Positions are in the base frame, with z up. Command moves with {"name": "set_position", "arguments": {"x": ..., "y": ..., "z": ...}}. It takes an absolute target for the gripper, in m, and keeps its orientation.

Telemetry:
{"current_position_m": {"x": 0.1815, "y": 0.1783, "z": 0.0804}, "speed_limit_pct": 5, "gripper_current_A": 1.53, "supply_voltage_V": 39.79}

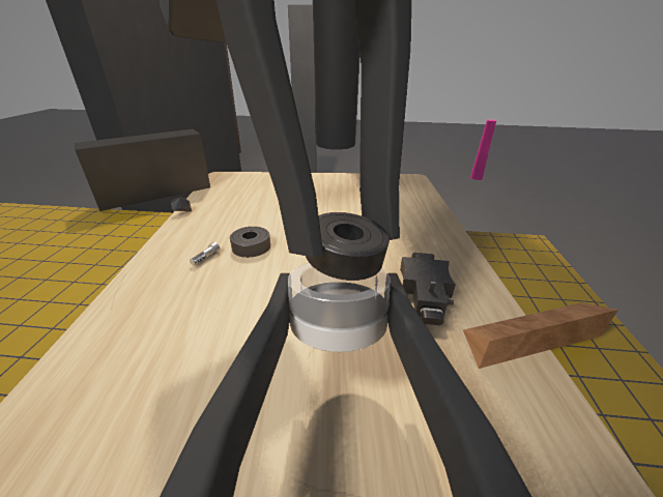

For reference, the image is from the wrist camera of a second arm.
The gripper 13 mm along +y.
{"name": "set_position", "arguments": {"x": 0.1815, "y": 0.1913, "z": 0.0804}}

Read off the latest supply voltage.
39.79 V
